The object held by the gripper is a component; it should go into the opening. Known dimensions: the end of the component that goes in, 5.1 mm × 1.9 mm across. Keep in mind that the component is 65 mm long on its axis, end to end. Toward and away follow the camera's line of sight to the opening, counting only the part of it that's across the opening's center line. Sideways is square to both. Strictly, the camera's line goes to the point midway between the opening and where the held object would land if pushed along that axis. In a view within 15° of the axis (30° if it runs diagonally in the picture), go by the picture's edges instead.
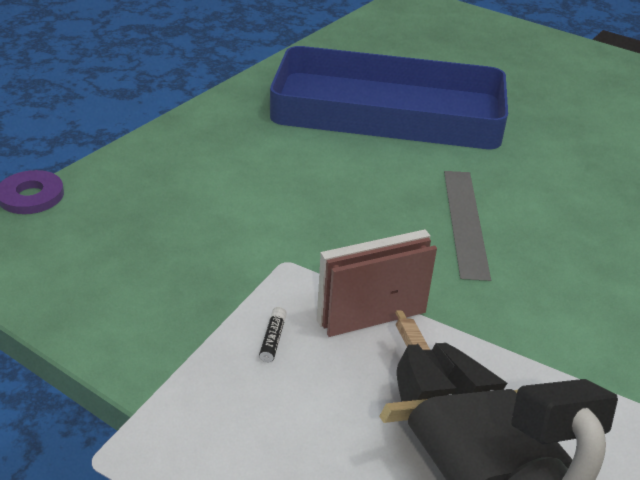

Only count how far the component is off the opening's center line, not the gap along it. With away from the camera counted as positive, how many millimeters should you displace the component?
3 mm
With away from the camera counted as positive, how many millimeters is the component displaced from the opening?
-3 mm
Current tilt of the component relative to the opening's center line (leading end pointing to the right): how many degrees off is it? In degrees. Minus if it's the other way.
5
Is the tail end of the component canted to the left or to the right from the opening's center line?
left
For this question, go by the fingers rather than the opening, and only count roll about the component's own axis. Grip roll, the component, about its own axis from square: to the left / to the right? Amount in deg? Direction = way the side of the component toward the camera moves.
Unclear from this view: somewhere between 9° left and 40° right. I'd look again from closer, or from another side.
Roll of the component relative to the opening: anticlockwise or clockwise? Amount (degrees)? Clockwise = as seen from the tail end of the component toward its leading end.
Can't tell exactly from this view: somewhere between 31° clockwise and 18° anticlockwise. I'd look again from closer, or from another side.
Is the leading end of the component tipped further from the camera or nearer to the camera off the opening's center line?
nearer
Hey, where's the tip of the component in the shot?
(398, 311)
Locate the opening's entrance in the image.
(394, 292)
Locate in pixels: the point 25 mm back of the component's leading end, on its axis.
(414, 340)
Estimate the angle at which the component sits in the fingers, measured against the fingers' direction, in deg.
8°
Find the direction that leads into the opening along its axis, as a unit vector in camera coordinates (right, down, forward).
[-0.37, -0.59, 0.72]
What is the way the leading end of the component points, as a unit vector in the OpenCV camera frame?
[-0.33, -0.68, 0.66]
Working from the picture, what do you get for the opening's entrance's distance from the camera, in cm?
55.6 cm
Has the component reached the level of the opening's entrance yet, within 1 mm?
no
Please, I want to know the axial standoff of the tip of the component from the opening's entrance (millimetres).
19 mm
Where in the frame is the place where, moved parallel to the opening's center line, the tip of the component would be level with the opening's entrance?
(386, 293)
